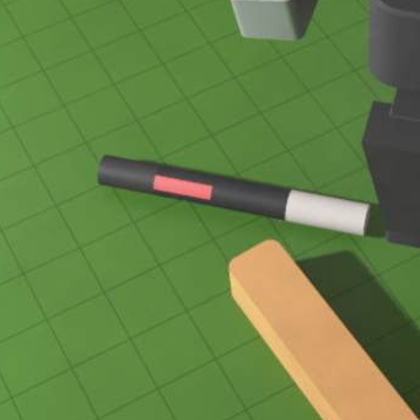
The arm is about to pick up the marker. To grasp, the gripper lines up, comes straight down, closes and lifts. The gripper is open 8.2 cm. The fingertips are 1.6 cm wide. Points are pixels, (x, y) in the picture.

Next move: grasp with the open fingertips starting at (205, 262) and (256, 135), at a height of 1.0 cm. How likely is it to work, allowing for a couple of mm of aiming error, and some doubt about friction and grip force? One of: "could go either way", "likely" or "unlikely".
could go either way
